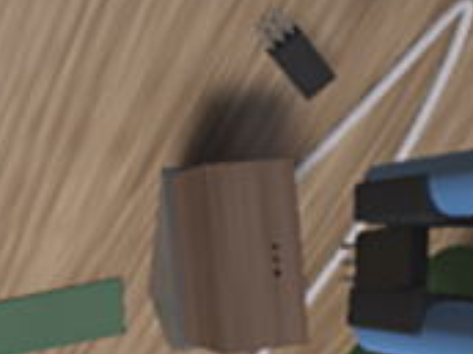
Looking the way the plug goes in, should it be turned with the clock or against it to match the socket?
Against it

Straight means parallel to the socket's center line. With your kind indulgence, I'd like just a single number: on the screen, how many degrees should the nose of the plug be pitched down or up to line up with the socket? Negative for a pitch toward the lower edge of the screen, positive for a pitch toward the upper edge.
+4°

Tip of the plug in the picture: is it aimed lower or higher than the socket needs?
lower

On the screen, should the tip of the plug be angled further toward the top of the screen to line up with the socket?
Yes

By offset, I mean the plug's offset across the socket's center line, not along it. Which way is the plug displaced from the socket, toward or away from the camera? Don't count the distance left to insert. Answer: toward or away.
toward

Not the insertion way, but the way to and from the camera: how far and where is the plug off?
3 mm too close to the camera

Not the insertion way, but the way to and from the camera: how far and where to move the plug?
3 mm farther from the camera
